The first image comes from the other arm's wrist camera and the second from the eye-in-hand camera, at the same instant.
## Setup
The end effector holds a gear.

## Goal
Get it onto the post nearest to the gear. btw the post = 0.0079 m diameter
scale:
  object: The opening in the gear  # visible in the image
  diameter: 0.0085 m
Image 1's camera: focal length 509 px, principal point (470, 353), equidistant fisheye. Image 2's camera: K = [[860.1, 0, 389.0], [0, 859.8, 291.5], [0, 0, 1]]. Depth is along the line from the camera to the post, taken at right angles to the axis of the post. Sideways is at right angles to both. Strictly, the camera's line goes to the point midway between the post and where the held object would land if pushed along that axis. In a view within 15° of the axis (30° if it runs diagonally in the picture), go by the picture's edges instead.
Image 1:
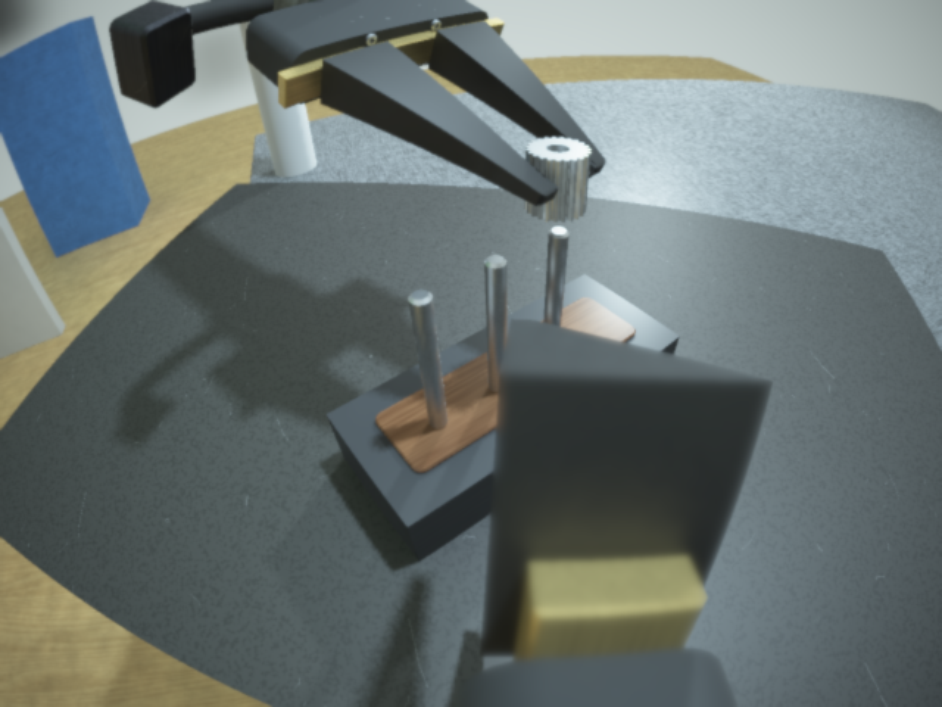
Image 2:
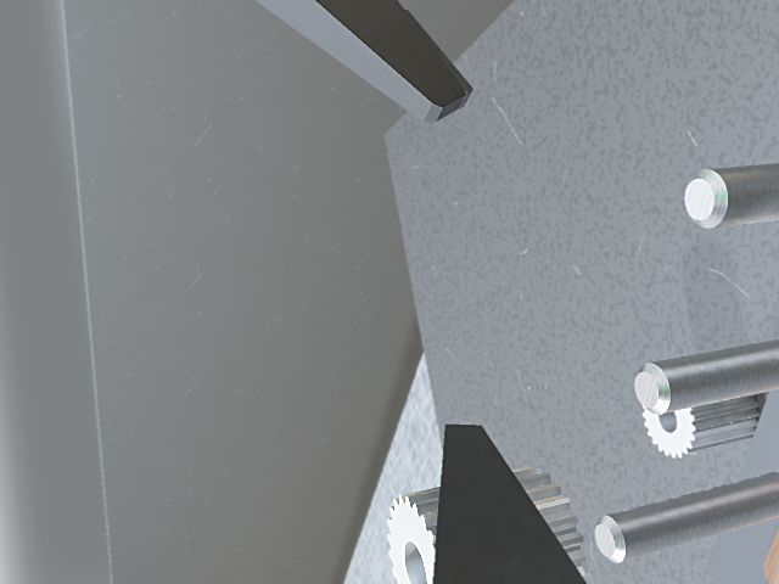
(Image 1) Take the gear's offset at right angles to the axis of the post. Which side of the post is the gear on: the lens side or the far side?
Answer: the lens side
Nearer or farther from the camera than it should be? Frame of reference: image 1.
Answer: nearer
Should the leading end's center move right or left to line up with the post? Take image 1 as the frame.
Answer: Right
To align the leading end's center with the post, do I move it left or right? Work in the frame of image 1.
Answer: Right
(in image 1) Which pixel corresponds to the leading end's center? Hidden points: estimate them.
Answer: (555, 207)
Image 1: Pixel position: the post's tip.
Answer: (558, 230)
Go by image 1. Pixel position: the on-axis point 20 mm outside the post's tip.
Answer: (561, 183)
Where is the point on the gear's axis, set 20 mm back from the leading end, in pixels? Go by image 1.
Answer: (557, 157)
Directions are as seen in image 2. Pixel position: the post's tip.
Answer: (604, 540)
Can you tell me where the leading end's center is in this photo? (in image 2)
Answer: (546, 534)
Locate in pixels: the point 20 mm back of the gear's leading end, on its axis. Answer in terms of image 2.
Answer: (435, 563)
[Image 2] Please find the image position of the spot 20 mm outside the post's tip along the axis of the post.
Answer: (501, 568)
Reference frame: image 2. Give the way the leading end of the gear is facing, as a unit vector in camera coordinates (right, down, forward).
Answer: [0.92, -0.12, 0.36]
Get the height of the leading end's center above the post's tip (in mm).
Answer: 11.7 mm
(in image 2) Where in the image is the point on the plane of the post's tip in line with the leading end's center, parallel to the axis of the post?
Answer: (605, 519)
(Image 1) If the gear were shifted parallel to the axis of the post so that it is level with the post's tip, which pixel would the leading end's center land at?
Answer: (554, 234)
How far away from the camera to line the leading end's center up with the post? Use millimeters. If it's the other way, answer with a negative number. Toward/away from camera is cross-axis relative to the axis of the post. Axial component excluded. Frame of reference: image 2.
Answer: +2.2
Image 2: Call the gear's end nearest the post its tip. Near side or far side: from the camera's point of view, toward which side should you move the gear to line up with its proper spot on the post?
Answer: Far side
